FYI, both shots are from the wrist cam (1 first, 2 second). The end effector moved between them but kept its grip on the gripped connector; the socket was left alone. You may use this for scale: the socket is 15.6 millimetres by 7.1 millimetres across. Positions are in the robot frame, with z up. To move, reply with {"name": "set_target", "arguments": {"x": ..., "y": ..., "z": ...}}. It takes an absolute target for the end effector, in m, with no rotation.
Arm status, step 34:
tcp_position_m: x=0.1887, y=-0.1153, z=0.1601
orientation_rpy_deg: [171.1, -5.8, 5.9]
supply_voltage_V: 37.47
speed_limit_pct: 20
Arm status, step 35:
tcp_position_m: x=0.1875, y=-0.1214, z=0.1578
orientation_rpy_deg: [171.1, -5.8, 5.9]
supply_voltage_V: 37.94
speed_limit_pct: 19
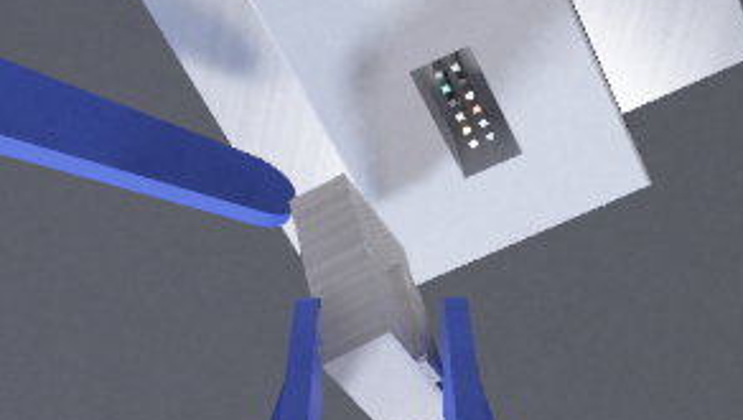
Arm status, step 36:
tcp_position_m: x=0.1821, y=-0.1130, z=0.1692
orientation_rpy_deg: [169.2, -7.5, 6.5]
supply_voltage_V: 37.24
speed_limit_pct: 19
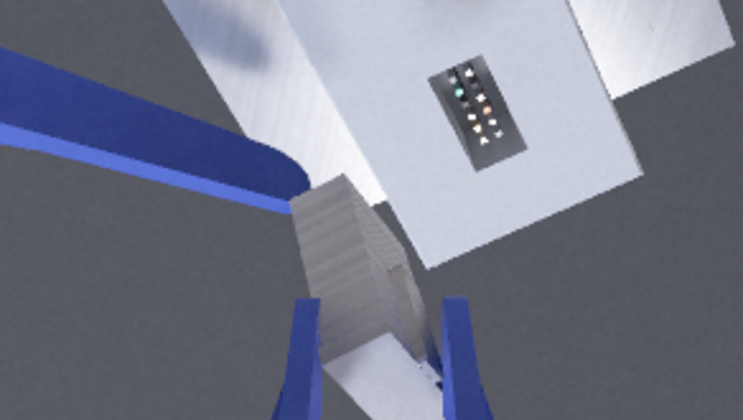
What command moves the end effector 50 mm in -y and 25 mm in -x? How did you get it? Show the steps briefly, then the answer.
Now at x=0.1821, y=-0.1130, z=0.1692
Move by x=-0.0250, y=-0.0500, z=0.0000
x: 0.1821 - 0.0250 = 0.1571
y: -0.1130 - 0.0500 = -0.1630
z: 0.1692 + 0.0000 = 0.1692
Answer: {"name": "set_target", "arguments": {"x": 0.1571, "y": -0.1630, "z": 0.1692}}

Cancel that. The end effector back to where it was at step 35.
{"name": "set_target", "arguments": {"x": 0.1875, "y": -0.1214, "z": 0.1578}}
